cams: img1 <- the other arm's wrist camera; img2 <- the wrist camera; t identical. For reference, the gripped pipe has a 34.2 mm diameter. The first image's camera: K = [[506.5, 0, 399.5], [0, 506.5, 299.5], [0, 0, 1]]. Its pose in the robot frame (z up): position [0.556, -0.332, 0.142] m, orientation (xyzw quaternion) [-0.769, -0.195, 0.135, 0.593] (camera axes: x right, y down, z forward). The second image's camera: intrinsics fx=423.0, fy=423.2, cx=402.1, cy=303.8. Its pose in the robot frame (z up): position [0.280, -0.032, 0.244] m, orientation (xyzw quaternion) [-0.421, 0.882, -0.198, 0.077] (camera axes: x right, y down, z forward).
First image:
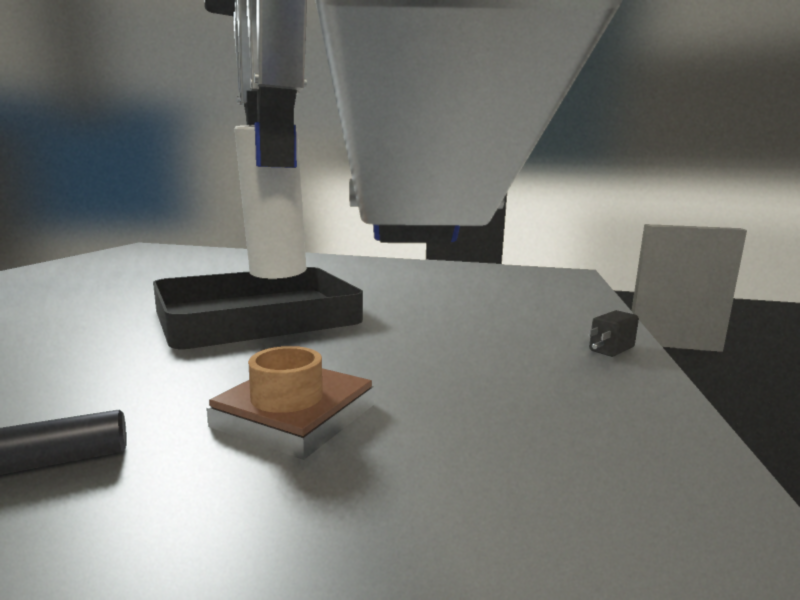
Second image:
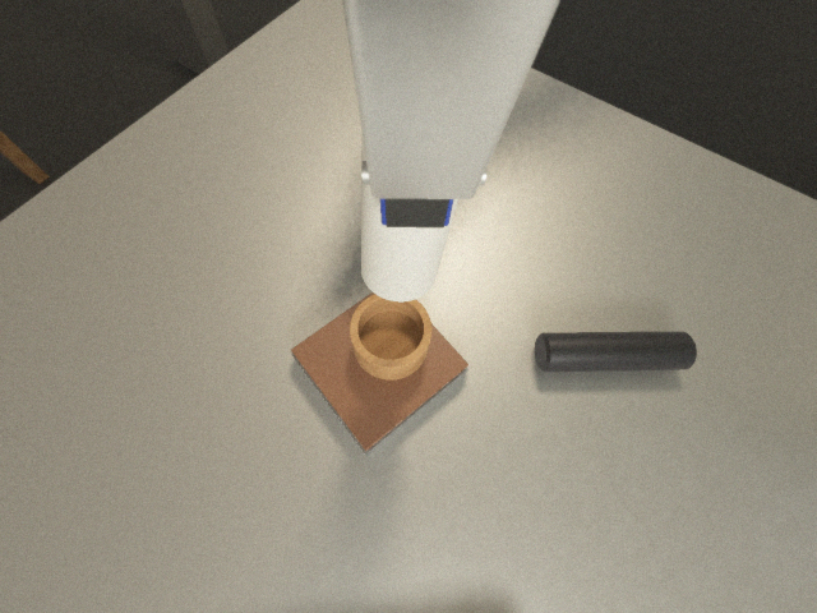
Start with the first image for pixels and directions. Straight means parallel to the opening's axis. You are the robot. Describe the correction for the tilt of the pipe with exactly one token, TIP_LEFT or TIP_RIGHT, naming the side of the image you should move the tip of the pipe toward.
TIP_LEFT
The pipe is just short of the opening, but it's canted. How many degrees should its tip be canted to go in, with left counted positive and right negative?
+2°
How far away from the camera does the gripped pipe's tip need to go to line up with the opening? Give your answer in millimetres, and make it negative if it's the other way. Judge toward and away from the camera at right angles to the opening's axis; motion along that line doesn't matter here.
5
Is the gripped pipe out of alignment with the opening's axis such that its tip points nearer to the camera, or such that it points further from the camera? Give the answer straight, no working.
further
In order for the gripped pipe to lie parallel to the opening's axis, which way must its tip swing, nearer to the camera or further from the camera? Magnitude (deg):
6 degrees nearer
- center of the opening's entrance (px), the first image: (285, 358)
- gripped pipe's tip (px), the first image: (278, 269)
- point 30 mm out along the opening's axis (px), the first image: (283, 314)
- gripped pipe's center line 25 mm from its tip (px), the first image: (274, 229)
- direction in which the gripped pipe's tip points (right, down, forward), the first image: [-0.01, 0.93, 0.36]
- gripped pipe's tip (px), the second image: (399, 268)
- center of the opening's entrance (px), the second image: (390, 327)
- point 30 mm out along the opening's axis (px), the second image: (391, 306)
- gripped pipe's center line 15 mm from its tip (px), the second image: (401, 248)
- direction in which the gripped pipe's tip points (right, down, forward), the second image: [-0.09, 0.49, 0.87]
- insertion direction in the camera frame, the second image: [-0.03, 0.41, 0.91]
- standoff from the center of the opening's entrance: 61 mm
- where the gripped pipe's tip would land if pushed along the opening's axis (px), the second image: (396, 320)
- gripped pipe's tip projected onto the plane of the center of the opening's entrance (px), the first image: (281, 361)
